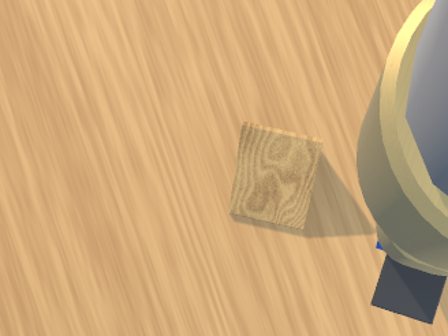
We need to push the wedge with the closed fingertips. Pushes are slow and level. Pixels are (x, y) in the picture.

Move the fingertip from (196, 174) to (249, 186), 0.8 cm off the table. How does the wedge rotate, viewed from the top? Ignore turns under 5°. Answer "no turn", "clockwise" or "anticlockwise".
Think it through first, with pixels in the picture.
In the picture, it goes mostly right.
The center of mass is at (277, 167).
The push's line passes below the center of mass.
Pushing right, below the center of mass, turns it counterclockwise.
Answer: anticlockwise
